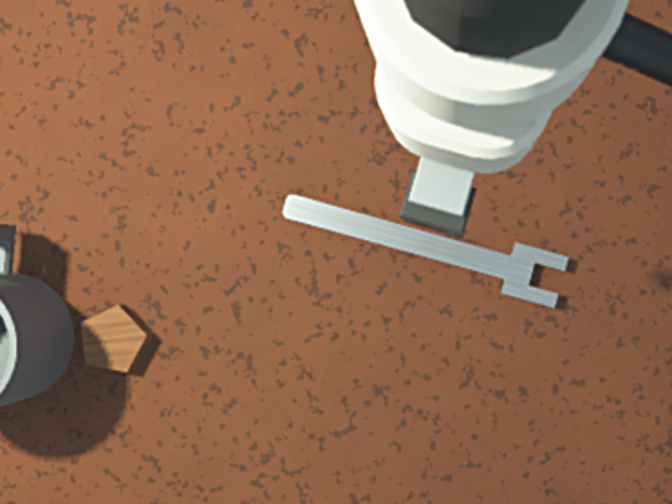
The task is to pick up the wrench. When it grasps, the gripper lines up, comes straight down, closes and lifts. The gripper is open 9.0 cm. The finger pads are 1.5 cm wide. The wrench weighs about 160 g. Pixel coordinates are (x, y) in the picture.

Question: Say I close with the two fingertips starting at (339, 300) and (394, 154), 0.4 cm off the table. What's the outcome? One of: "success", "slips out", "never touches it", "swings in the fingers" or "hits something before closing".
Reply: success
